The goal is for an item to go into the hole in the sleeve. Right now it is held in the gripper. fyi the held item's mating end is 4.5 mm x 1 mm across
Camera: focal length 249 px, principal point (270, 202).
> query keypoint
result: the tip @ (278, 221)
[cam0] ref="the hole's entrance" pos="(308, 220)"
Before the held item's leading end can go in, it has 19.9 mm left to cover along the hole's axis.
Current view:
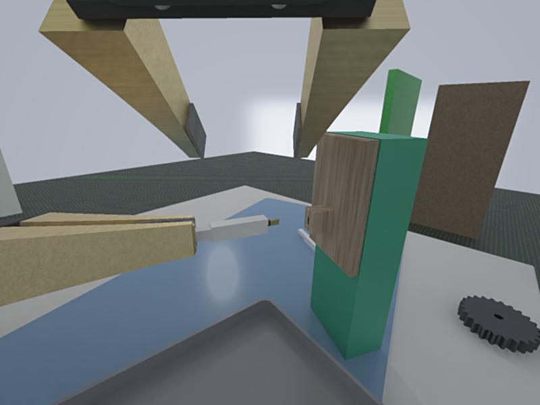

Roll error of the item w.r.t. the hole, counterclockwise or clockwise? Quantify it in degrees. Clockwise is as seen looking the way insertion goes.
Can't tell exactly from this view: probably between 53.0° clockwise and 14.0° counterclockwise. I'd look again from closer, or from another side.

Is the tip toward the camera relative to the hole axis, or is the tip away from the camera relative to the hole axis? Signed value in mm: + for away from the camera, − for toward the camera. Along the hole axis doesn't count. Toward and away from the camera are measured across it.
+3

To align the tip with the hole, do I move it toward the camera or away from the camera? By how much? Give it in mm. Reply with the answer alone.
Toward, 3 mm

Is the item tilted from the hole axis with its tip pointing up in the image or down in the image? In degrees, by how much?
Up, 1.8°

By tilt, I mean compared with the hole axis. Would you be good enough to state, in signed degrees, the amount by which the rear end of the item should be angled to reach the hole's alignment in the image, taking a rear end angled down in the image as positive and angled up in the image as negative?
-1.8°

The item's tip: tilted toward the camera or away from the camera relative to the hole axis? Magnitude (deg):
Away, 4.2°

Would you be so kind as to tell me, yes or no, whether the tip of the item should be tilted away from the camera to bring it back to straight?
No
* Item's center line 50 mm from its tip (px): (201, 233)
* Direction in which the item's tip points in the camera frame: [0.92, -0.11, 0.37]
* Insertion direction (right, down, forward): [0.95, -0.09, 0.30]
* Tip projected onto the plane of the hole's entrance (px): (306, 218)
